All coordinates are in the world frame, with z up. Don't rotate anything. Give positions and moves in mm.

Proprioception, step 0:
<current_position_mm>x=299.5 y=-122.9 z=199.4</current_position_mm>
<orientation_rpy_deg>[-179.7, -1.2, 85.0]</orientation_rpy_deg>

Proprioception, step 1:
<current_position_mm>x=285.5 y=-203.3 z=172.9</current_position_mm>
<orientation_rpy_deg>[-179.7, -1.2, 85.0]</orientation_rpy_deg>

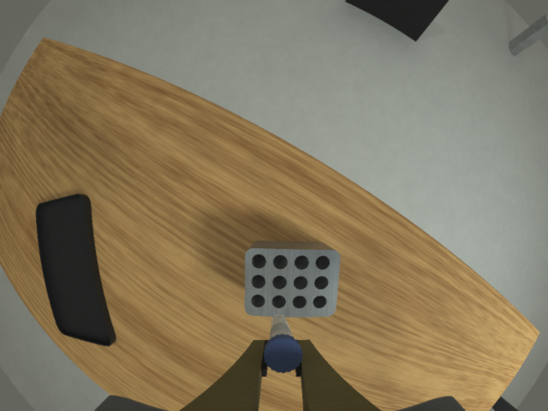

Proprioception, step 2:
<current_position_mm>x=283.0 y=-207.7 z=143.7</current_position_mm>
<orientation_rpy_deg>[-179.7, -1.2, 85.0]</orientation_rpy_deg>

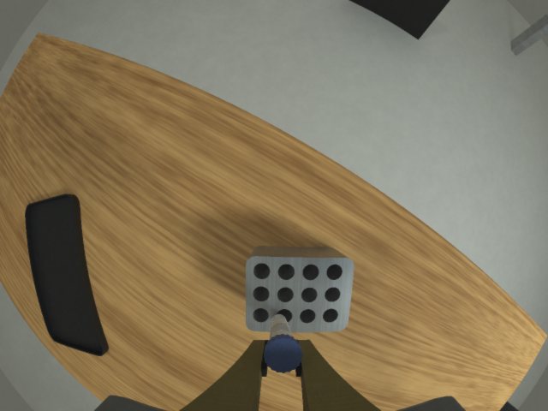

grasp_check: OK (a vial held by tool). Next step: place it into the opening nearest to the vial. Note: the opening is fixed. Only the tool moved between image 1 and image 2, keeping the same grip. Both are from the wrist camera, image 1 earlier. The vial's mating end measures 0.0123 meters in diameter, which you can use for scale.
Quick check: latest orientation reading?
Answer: [-179.7, -1.2, 85.0]
